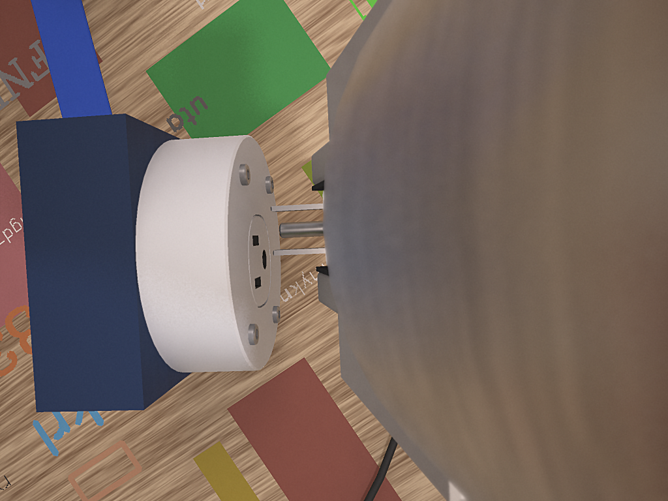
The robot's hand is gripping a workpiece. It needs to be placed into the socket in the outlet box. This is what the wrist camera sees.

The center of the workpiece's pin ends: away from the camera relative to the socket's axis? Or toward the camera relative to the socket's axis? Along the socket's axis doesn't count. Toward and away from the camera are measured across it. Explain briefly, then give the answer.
Tip at (276, 230), socket at (260, 260)
Gap along the axis ≈ 6.4 mm
Pushed straight in, it lands at (256, 231)
Its miss has a component of 3.0 px toward the camera
Scale that way ≈ 0.72 px/mm
Offset = 3.0 / 0.72 = 4.2 mm
=> toward

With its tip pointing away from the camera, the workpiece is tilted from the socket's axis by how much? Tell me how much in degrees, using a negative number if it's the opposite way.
0
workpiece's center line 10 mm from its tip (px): (309, 229)
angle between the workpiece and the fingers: 73°
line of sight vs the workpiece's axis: 79°
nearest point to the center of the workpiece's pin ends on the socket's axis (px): (280, 259)
